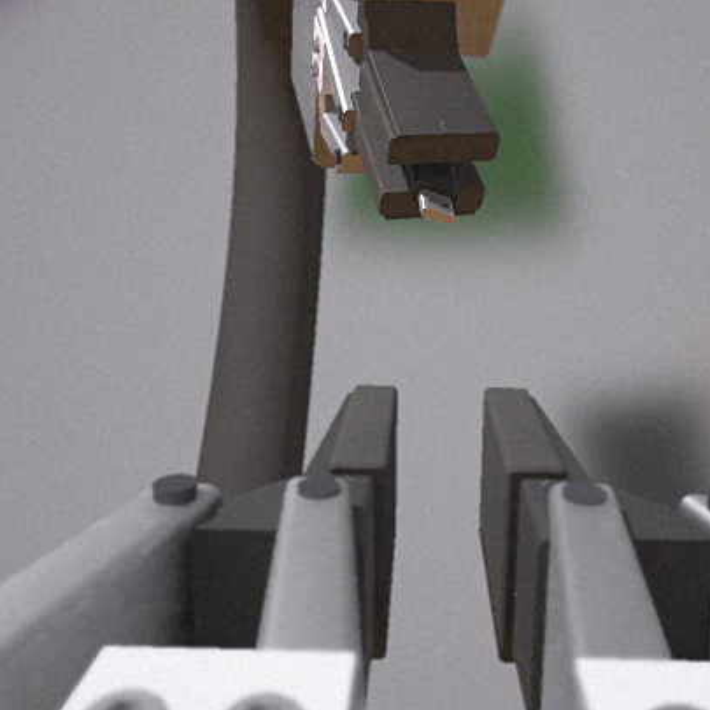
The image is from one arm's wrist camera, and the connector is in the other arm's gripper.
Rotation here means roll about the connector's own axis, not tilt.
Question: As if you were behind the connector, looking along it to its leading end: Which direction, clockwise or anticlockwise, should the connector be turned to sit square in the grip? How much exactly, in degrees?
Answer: clockwise, 18°
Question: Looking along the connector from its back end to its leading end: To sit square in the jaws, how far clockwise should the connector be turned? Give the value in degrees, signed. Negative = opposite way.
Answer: 18
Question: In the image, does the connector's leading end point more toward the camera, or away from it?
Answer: toward
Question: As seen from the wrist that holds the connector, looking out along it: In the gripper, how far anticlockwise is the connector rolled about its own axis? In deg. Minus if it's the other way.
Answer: 18
